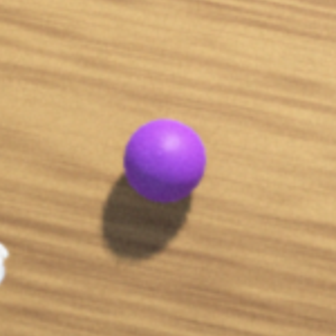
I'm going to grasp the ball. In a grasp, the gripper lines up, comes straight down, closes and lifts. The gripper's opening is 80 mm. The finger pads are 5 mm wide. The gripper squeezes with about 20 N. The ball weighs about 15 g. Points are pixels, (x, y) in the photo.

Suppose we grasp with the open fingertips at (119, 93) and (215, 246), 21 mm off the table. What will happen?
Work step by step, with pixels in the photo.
Way in: clear.
The fingers overlap it by 15 mm from their tips.
Width at the pads: 34 mm
Once gripped, the pads press on it about 10° from head-on.
Weight: about 15 g
Center of mass: (164, 161), 1 mm horizontally from the middle of where it's gripped
The pads can hold that.
Answer: It's held firmly, and lifts cleanly.
